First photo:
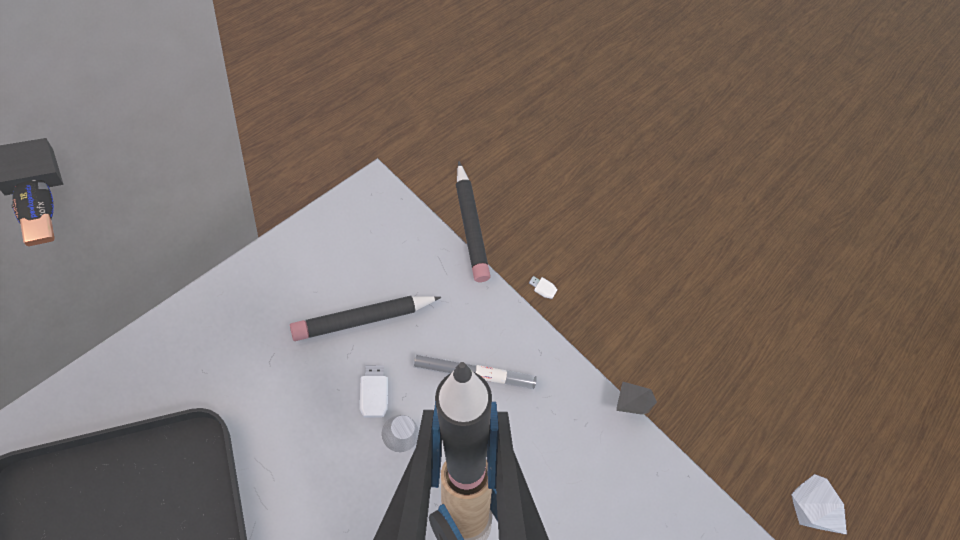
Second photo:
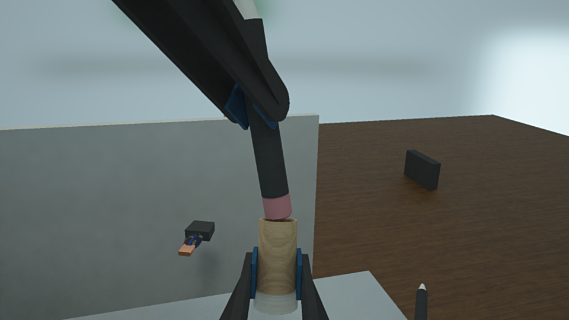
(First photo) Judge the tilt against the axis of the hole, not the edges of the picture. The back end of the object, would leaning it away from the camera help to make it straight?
Yes
